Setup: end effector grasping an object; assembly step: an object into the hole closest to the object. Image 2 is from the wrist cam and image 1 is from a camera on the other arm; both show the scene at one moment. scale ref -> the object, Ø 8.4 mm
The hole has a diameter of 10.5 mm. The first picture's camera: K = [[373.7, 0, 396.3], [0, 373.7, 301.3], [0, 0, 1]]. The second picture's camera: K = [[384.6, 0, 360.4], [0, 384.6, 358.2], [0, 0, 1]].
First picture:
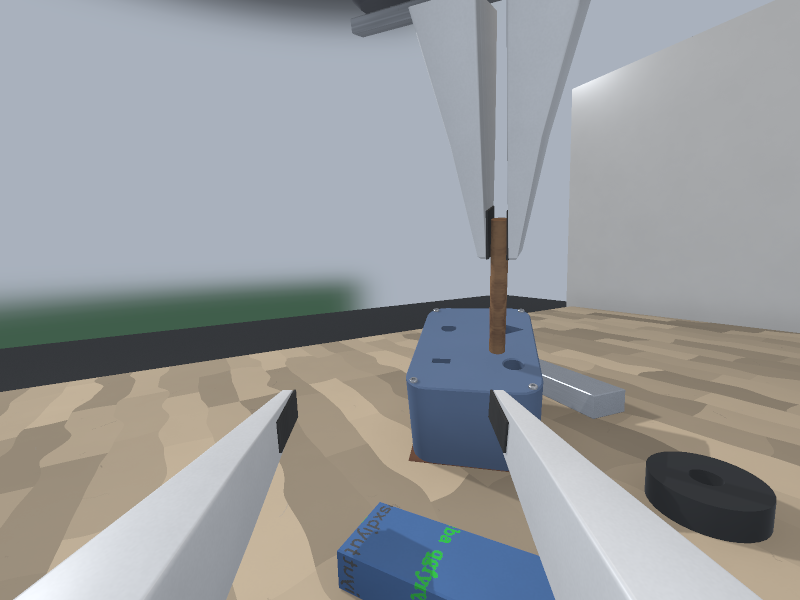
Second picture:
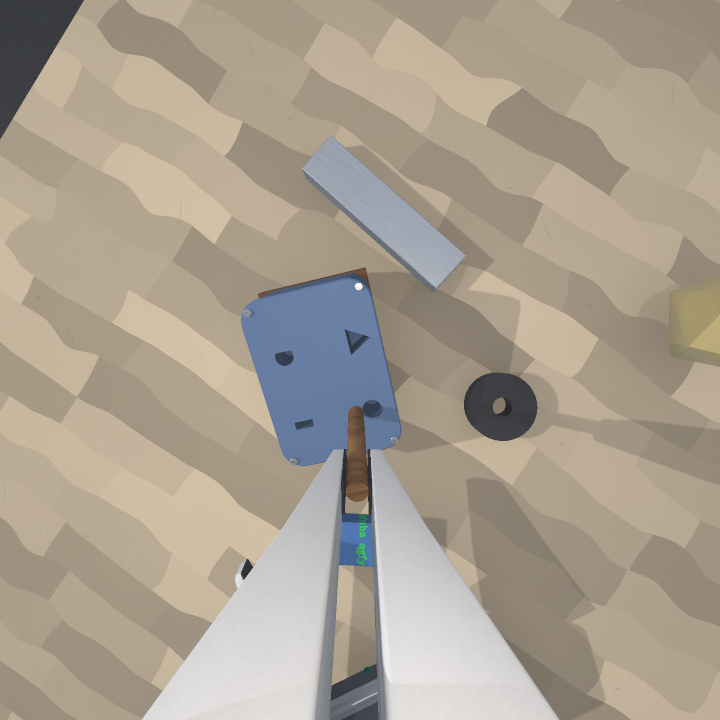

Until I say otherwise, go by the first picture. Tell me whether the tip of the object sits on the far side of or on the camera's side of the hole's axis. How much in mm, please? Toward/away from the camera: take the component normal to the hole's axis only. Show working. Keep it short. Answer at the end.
The first picture: tip at x=497, y=350, hole at x=513, y=363
The second picture: tip at x=355, y=413, hole at x=372, y=409
Let g be the gap along the axis, d the offset away from the first picture's camera, and s the offset to the right in the first picture
s ≈ -8.7 mm
In the first picture it looks 6.7 mm out along the axis: 0.84 g + 0.54 d + 0.01 s = 6.7
In the second picture it looks 1.2 mm out along the axis: 0.39 g - 0.91 d - 0.1 s = 1.2
Solving: g = 6.5 mm, d = 2.4 mm
Answer: 2.4 mm to the far side
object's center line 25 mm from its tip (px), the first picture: x=498, y=308
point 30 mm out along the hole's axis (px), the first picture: x=514, y=313
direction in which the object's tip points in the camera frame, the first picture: [0.08, 0.92, 0.39]
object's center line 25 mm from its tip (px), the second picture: x=356, y=434
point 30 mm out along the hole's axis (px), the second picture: x=374, y=434
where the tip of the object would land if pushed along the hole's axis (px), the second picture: x=356, y=408
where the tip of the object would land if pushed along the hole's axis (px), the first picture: x=496, y=360
